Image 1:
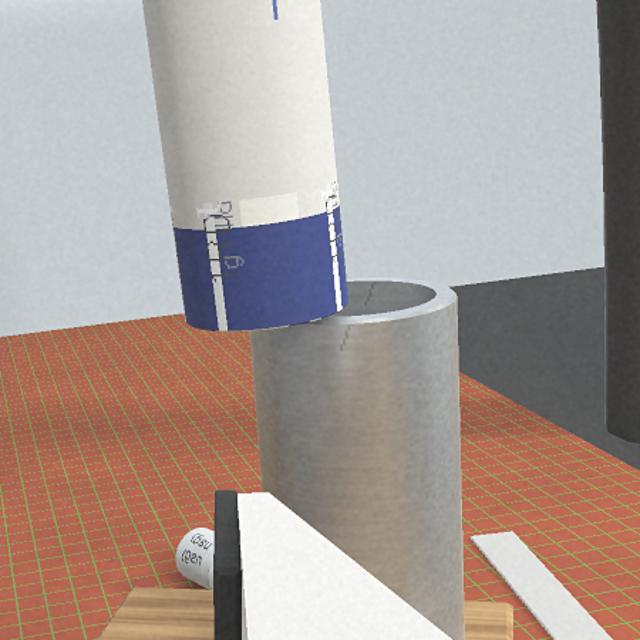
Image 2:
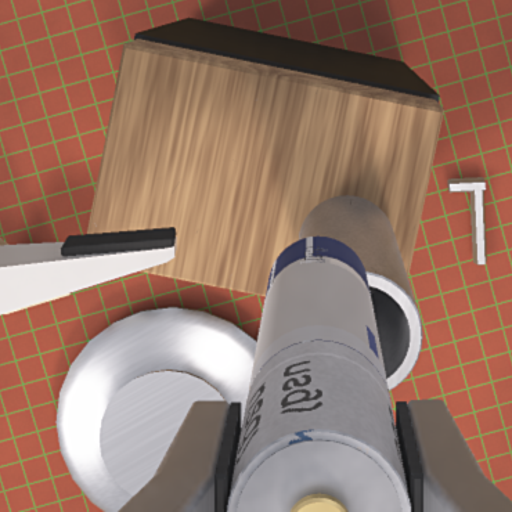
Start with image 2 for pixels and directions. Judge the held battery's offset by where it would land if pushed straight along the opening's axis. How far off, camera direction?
11.8 mm too close to the camera.
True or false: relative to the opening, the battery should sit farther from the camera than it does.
True
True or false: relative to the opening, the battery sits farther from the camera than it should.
False
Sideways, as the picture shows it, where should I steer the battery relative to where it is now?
Further right
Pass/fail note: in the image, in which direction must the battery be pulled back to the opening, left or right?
Right
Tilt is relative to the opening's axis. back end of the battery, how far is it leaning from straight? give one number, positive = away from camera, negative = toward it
-3°
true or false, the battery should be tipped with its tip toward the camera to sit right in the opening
true
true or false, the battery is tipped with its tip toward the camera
false
